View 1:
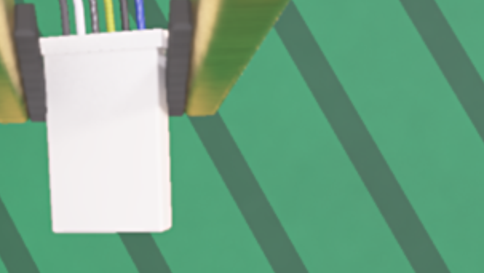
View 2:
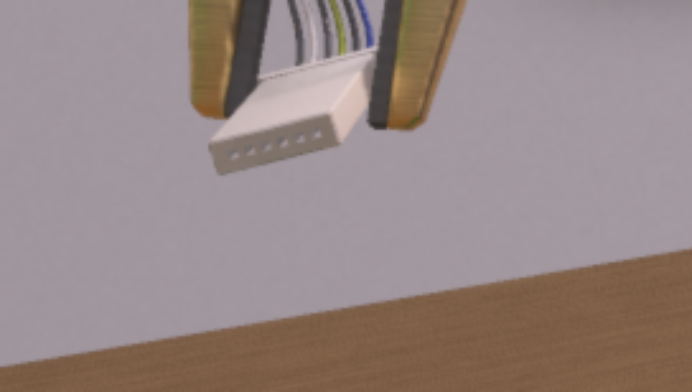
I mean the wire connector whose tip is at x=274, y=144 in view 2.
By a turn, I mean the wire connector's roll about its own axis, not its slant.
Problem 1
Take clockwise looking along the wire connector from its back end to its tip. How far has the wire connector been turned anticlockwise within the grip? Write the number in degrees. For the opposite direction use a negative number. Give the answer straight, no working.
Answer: -19

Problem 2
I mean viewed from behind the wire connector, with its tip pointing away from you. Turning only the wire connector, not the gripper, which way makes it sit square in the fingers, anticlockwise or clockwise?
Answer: anticlockwise
